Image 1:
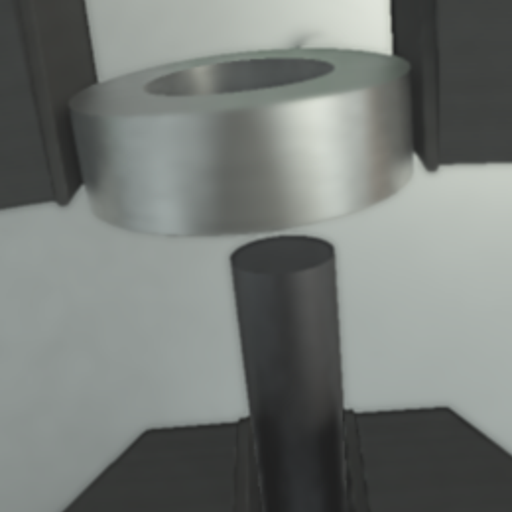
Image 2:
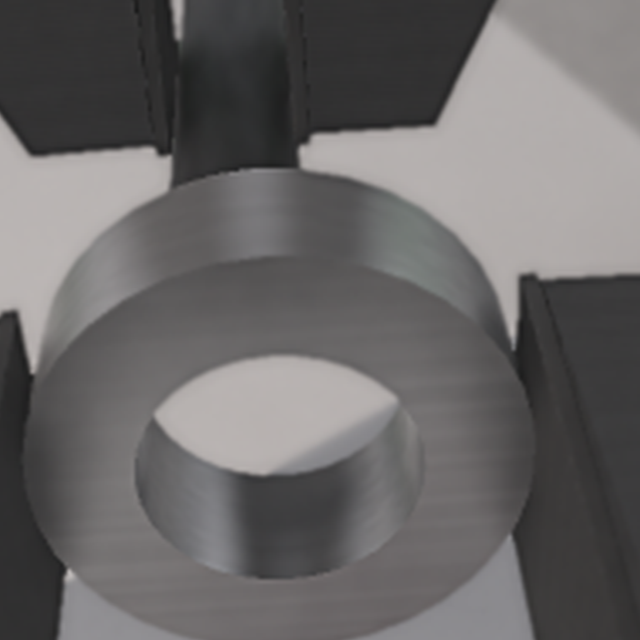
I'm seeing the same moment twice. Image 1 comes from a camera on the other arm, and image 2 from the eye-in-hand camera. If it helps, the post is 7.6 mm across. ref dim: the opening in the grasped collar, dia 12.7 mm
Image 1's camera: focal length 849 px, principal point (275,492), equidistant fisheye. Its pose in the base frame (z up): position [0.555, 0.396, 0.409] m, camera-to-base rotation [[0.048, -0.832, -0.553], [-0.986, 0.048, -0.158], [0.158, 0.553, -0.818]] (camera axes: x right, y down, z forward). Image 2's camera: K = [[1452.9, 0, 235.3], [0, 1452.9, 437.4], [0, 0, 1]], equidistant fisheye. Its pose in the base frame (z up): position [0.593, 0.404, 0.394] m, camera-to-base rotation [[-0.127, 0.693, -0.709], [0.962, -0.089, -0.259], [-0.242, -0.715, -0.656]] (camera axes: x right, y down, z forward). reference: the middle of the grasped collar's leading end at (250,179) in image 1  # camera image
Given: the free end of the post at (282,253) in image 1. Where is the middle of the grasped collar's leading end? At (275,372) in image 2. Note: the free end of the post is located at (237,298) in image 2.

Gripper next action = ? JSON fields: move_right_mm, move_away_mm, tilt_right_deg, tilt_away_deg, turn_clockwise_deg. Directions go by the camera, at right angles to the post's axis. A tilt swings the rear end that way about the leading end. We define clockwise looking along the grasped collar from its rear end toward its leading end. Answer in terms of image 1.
{"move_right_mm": 1.7, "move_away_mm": -0.9, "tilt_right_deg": 0, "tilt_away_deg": 0, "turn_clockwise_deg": 0}
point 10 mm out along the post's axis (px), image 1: (268,116)
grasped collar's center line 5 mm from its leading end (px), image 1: (242,110)
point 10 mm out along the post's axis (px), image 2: (238,423)
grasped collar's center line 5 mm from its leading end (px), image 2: (278,439)
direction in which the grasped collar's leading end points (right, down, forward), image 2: [-0.01, -0.63, 0.78]
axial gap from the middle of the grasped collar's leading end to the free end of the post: 5 mm
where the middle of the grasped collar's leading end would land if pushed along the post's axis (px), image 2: (272,308)
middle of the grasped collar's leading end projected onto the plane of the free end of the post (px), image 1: (257,251)
